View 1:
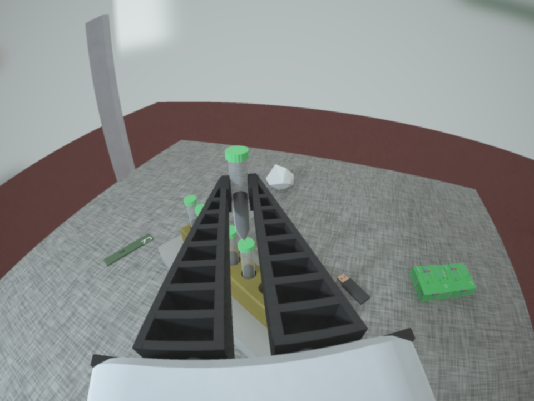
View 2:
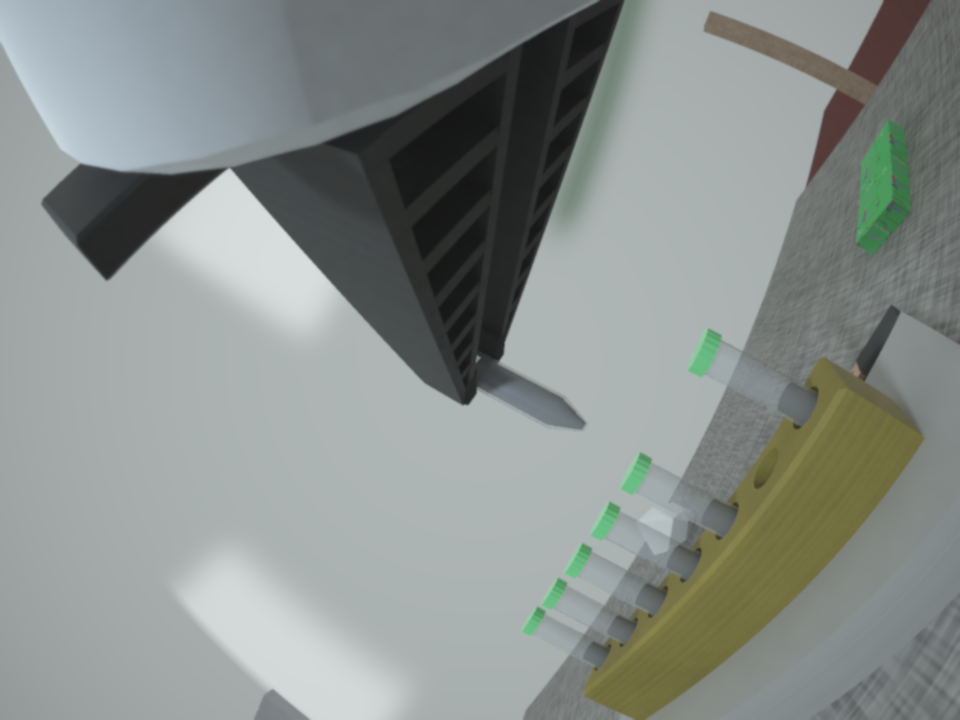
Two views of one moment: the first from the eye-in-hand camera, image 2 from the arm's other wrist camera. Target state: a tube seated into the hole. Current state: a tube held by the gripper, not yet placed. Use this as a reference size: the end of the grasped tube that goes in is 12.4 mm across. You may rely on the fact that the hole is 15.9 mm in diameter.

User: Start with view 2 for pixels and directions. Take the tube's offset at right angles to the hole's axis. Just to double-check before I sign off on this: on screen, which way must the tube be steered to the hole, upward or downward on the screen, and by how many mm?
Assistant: Upward, 16.1 mm

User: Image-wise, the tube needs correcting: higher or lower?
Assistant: Higher

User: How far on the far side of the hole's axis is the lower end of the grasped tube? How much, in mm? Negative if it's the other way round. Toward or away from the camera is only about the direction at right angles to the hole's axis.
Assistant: -6.0

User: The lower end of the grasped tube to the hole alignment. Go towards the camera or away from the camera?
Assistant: Away

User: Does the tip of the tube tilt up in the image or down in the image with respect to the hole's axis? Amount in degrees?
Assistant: 0°

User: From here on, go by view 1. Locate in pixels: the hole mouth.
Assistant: [266, 287]

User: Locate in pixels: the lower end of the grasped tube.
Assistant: [243, 239]

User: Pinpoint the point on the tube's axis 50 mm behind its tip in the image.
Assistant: [239, 186]

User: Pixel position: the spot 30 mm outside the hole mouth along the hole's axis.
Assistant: [265, 267]

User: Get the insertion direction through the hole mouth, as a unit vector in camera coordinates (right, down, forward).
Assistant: [0.01, 0.83, 0.56]

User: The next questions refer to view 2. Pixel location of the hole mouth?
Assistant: [765, 468]

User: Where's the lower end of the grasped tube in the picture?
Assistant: [586, 427]

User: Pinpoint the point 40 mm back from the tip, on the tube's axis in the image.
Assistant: [484, 373]

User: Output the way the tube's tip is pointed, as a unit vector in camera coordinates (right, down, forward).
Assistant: [0.85, 0.44, -0.29]

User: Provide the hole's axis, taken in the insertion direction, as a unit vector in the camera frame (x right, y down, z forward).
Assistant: [0.85, 0.44, -0.29]

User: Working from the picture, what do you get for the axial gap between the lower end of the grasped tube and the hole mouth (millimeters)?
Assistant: 64.8 mm

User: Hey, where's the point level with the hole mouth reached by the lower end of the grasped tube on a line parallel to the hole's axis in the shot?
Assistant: [749, 513]

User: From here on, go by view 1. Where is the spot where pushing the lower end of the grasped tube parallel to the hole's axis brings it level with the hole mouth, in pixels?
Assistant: [248, 287]
